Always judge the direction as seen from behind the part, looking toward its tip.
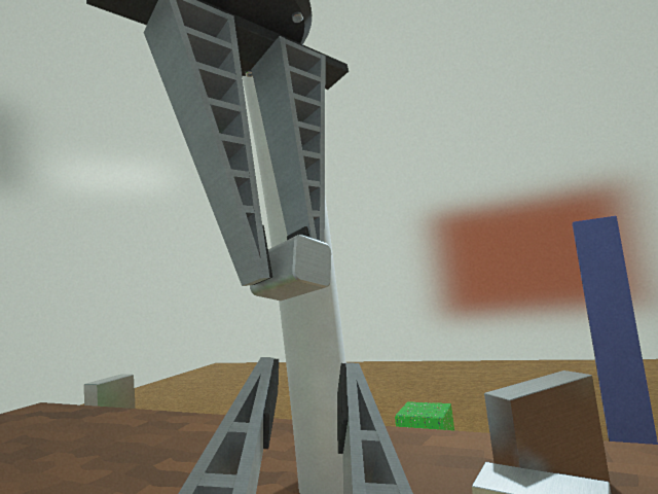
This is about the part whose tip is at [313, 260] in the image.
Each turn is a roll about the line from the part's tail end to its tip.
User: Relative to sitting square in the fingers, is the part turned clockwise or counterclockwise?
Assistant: Counterclockwise

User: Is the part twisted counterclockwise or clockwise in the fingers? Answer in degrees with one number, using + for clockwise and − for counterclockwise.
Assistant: -16
